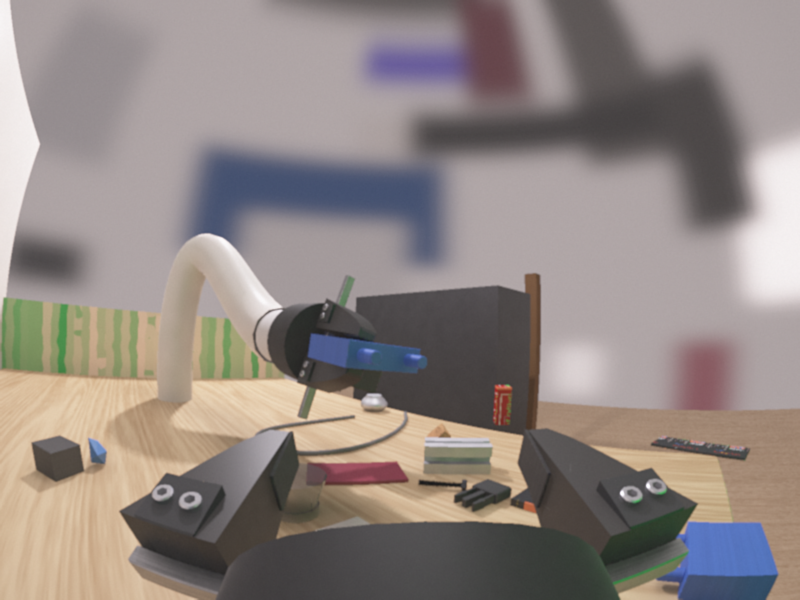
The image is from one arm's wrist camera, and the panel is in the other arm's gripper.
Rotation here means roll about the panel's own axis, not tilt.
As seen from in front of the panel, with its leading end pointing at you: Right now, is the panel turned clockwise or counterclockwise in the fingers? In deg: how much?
Counterclockwise, 12°
